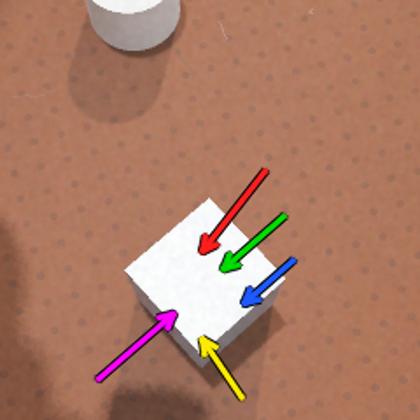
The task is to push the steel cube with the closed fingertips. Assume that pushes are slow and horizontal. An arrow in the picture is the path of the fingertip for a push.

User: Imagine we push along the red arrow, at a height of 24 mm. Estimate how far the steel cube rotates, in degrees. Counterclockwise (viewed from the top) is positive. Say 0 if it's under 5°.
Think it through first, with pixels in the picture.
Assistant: The push goes from (265, 171) to (202, 251).
In the picture, it goes mostly down.
The center of mass is at (204, 288).
The push's line passes left of the center of mass.
Pushing down, left of the center of mass, turns it counterclockwise.
Answer: 15
